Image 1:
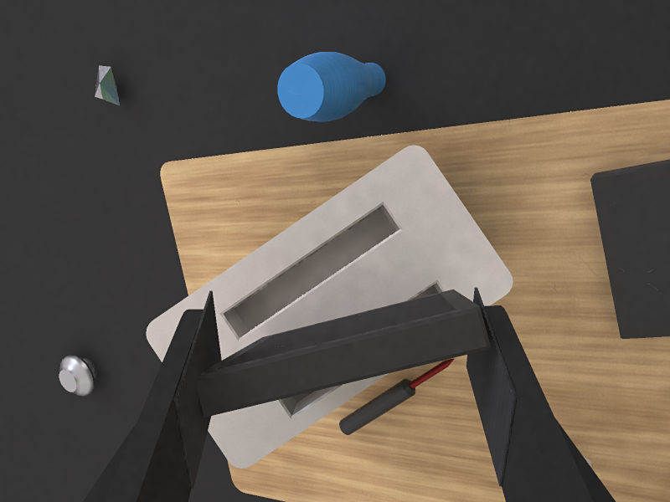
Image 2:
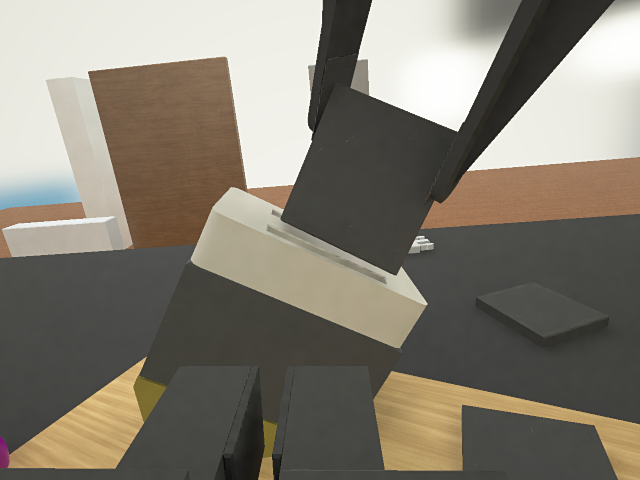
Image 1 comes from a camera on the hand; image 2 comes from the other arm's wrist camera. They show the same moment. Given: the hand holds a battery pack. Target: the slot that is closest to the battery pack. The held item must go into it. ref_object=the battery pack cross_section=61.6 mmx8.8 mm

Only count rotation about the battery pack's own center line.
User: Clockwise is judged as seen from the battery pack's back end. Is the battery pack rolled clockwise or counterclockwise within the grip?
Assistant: Counterclockwise
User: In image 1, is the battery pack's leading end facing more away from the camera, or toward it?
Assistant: Away
